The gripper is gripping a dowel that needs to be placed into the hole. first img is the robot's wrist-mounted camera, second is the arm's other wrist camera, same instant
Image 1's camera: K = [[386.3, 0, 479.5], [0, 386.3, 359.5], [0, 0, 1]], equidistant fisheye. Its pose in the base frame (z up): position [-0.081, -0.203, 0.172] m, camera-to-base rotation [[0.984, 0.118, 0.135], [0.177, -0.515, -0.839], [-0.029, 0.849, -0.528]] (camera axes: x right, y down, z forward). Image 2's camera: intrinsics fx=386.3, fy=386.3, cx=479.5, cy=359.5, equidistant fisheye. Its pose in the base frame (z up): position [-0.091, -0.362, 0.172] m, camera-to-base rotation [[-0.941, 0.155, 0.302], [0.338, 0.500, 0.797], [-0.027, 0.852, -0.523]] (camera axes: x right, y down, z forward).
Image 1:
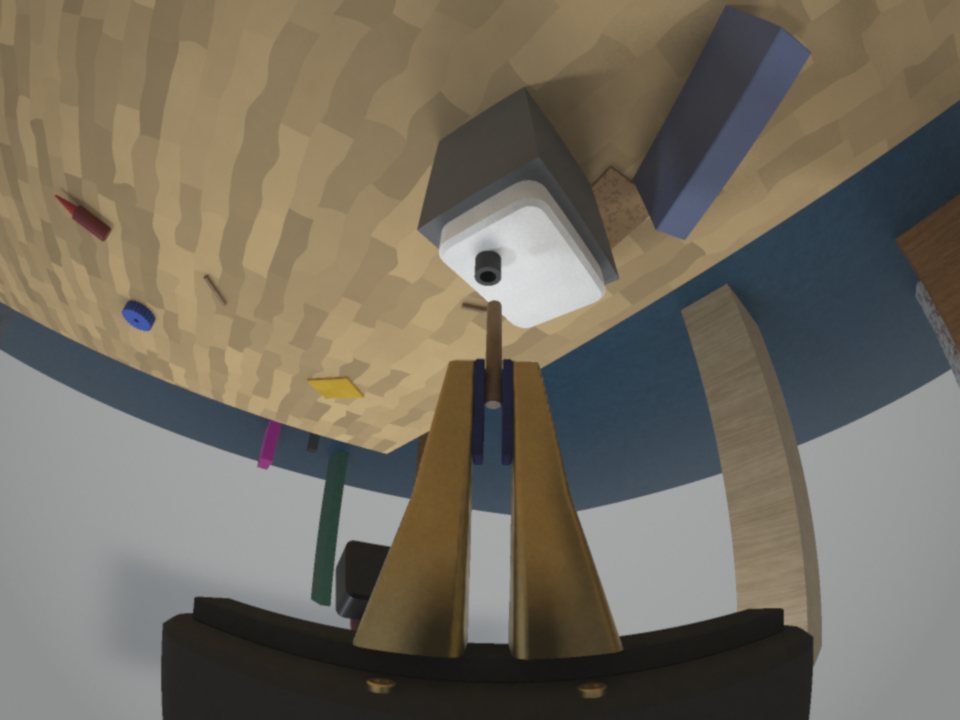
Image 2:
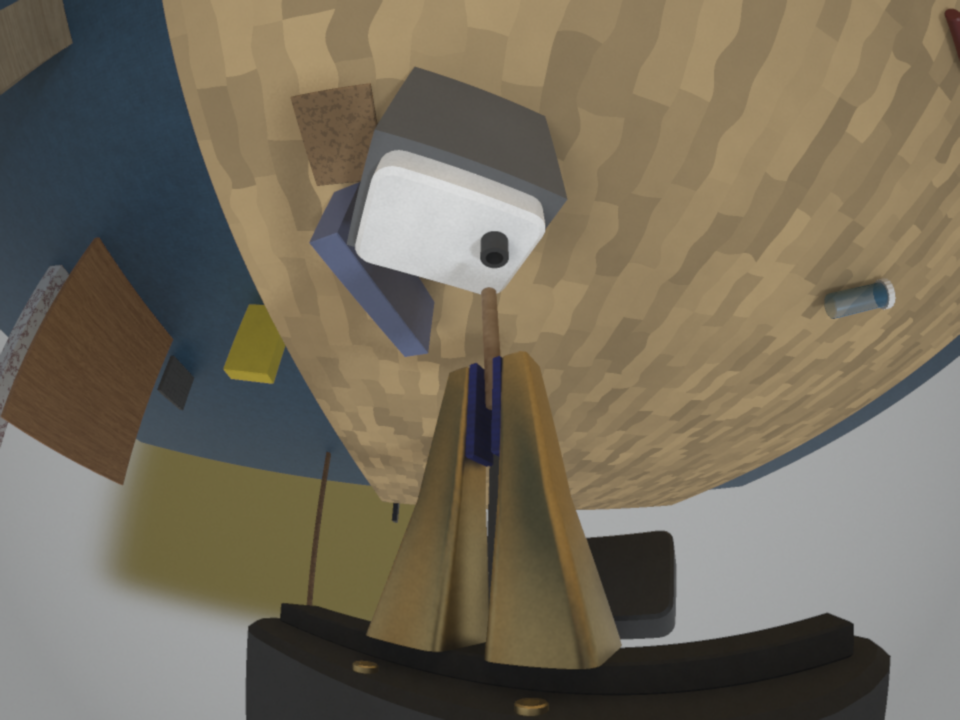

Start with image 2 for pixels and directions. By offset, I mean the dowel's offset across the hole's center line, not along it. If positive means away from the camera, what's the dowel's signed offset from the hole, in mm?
+1.5 mm

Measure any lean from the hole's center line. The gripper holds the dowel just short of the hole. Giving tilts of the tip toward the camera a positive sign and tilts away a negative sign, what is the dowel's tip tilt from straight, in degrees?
+6°

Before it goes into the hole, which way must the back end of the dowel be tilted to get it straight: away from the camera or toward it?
The back end must be tilted 6° toward the camera.

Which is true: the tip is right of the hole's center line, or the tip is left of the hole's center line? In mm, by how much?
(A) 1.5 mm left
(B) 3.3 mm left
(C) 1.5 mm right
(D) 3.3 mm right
A

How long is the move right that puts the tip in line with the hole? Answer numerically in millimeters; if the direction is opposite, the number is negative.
1.5
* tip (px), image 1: x=494, y=304
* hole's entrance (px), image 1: x=487, y=276
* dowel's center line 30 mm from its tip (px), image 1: x=493, y=391
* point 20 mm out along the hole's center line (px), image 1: x=486, y=328
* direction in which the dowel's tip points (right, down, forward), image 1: [0.03, -0.78, 0.62]
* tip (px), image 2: x=488, y=290
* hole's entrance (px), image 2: x=494, y=258
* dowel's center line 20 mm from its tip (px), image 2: x=492, y=355
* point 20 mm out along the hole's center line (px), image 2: x=494, y=311
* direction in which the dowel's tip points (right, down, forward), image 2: [-0.03, -0.90, 0.44]
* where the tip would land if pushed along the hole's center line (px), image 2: x=489, y=261
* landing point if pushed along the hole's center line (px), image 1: x=494, y=275
